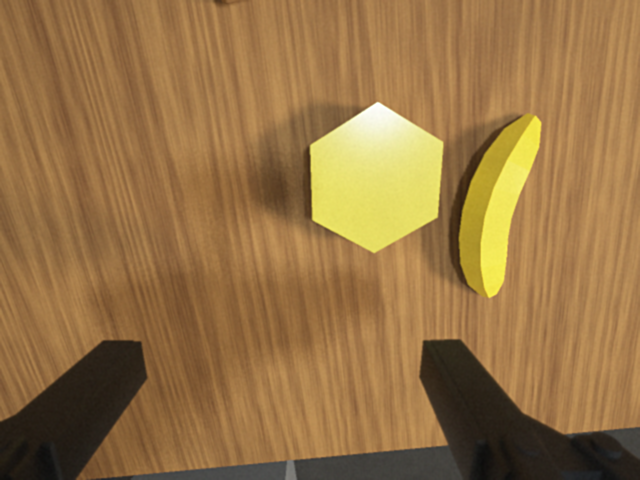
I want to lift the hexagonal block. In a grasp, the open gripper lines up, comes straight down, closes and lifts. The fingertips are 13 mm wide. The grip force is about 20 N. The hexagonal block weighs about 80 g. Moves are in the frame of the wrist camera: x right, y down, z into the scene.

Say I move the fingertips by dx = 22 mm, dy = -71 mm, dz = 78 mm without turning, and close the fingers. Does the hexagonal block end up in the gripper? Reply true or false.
false

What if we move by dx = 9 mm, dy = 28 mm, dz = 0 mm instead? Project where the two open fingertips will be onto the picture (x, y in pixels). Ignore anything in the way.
[173, 453] and [448, 452]

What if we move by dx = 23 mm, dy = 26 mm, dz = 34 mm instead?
[247, 393] and [454, 392]

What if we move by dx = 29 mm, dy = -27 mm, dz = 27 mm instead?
[258, 263] and [475, 263]

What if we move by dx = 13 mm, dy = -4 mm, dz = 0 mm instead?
[186, 345] and [461, 345]

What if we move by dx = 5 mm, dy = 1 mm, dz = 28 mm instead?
[196, 335] and [411, 334]

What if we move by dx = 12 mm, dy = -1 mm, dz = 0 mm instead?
[185, 357] and [459, 356]

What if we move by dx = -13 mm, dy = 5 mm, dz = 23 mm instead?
[143, 352] and [368, 351]
